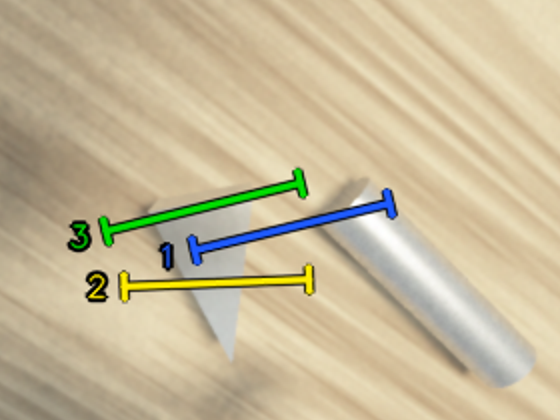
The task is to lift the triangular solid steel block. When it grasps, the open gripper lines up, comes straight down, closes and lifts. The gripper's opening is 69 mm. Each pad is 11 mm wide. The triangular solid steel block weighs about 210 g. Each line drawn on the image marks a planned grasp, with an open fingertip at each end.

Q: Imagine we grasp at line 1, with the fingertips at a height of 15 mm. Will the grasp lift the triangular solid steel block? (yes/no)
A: no
